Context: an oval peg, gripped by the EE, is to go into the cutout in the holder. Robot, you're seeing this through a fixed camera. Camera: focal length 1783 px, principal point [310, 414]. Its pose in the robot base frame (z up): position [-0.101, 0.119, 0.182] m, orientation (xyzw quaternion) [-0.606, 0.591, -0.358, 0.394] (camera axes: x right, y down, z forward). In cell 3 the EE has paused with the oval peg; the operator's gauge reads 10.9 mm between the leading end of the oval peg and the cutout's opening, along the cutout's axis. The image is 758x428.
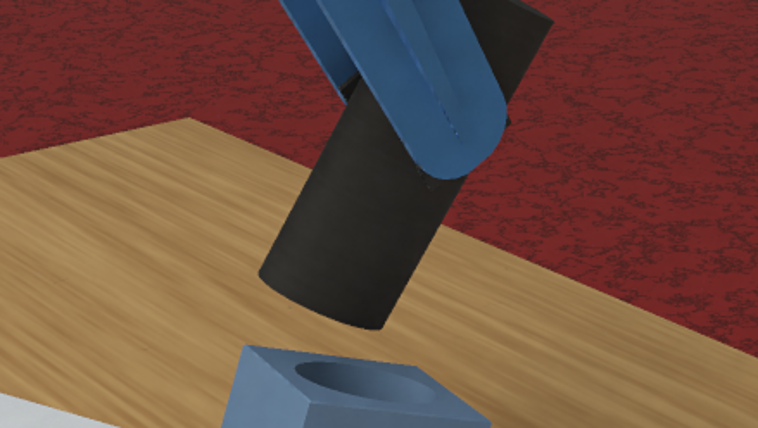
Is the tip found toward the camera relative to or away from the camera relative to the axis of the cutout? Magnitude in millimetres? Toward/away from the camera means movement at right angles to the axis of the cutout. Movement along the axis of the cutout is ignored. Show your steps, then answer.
Tip at [321, 300], cutout at [367, 382]
Gap along the axis ≈ 10.9 mm
Pushed straight in, it lands at [308, 346]
Its miss has a component of 18.7 px away from the camera
Scale that way ≈ 1.16 px/mm
Offset = 18.7 / 1.16 = 16.1 mm
Answer: 16.1 mm away
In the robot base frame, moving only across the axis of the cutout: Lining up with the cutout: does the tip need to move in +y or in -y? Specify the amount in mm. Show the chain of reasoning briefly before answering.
Move right ≈ 14.7 mm, along [-0.08, -0.96, -0.28]
Move away from the camera ≈ -16.0 mm, along [0.98, -0.04, -0.17]
y: 14.7 × -0.96 + -16.0 × -0.04 = -13.5 mm
Answer: 13.5 mm -y
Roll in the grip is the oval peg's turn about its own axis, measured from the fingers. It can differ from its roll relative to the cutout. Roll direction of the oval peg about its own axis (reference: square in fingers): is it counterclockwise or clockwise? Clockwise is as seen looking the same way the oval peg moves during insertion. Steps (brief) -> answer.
Across its tip, its midline runs from [261, 279] to [378, 320]
Square in the fingers, that would run from [266, 284] to [373, 315]
So it's rolled about 9° clockwise
Answer: clockwise
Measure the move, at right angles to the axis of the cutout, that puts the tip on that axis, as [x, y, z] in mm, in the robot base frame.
[-17.0, -13.5, -1.3]
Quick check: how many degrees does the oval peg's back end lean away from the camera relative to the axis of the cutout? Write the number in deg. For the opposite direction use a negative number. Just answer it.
-1
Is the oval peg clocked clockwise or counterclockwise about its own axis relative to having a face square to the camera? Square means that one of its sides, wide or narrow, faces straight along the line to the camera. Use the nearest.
counterclockwise
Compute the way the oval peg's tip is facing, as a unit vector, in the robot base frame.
[-0.11, 0.49, -0.87]
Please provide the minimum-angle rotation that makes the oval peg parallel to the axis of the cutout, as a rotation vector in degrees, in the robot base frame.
[-12, 2, 2]
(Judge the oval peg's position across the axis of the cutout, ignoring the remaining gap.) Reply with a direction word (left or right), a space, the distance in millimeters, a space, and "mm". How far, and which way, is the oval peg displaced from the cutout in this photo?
left 14.7 mm
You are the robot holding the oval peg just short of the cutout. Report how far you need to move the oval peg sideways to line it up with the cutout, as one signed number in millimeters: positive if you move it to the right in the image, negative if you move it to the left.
+14.7 mm
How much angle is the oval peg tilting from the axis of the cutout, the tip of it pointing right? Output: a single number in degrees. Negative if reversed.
-12
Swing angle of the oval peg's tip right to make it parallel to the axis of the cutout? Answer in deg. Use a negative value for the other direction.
+12
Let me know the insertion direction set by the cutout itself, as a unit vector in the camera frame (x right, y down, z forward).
[-0.26, 0.92, 0.29]
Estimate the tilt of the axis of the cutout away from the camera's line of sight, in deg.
75
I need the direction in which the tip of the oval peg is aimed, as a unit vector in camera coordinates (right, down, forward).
[-0.46, 0.83, 0.30]
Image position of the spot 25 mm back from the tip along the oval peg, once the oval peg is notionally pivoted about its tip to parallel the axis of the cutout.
[351, 193]
